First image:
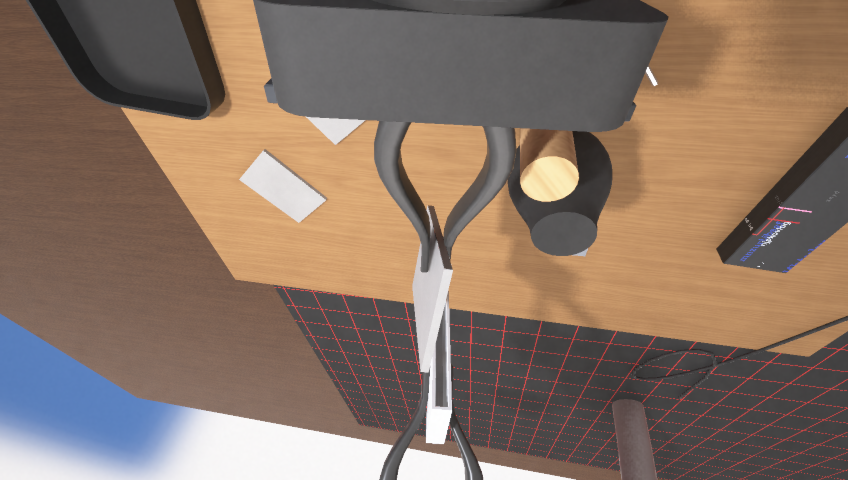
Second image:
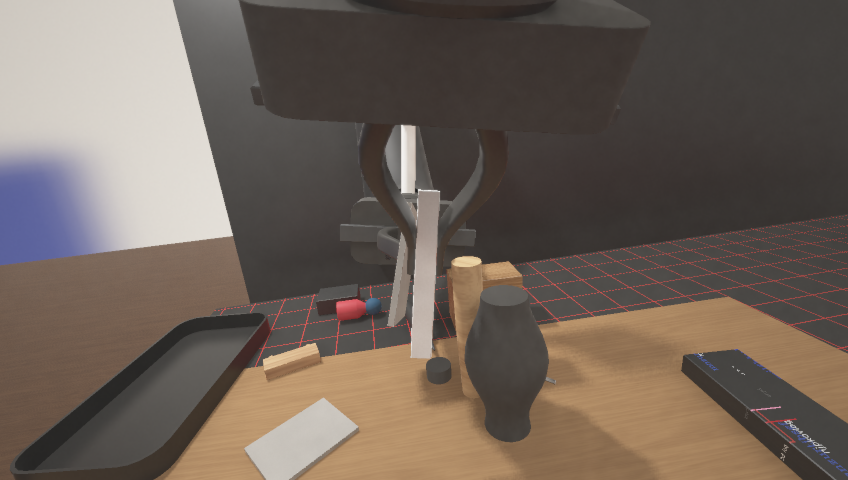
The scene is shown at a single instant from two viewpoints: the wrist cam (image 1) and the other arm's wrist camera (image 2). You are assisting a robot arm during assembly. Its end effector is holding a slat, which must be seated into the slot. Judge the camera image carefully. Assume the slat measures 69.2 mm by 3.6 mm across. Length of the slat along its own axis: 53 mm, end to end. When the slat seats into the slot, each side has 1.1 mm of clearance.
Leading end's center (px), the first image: (419, 322)
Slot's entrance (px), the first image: (441, 341)
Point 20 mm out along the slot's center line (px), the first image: (445, 316)
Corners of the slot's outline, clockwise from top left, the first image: (436, 292), (446, 292), (448, 406), (435, 405)
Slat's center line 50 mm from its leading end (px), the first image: (436, 237)
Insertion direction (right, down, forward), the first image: [-0.07, 0.78, 0.62]
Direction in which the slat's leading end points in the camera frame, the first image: [-0.17, 0.89, 0.42]
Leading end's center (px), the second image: (399, 263)
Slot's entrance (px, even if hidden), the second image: (423, 261)
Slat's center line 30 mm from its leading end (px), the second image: (405, 264)
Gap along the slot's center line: 9.4 mm
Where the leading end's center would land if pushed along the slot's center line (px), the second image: (399, 267)
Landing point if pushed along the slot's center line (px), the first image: (417, 333)

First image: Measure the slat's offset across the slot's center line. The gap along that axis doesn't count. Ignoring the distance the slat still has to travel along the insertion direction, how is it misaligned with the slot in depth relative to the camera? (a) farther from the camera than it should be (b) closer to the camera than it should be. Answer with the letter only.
a

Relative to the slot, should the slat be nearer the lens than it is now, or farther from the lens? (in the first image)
Nearer

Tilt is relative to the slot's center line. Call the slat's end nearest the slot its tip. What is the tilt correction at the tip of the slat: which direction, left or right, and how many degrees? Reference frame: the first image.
Right, 4.2°

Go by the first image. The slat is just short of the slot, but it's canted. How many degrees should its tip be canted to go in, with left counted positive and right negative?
-4.2°

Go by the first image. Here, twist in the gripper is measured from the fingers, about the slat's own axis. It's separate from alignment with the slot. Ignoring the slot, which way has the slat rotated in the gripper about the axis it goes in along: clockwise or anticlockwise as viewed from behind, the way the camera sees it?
anticlockwise

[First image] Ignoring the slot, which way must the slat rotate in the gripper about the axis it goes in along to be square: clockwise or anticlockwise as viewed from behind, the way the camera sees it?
clockwise

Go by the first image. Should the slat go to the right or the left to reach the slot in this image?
The right

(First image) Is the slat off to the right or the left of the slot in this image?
The left

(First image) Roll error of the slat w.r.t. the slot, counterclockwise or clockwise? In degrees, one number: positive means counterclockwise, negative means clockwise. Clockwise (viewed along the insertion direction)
+5.0

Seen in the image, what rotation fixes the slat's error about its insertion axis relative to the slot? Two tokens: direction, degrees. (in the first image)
clockwise 5.0

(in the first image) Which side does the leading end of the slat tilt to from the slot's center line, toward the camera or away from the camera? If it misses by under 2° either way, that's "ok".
Toward

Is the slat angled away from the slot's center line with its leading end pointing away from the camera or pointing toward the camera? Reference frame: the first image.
Toward

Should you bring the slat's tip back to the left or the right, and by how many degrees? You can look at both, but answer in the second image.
The right, 4.7°

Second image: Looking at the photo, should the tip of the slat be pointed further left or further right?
It should be pointed further right.

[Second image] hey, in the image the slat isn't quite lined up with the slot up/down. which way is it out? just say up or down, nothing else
down

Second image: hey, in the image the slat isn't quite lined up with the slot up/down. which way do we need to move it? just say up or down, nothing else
up
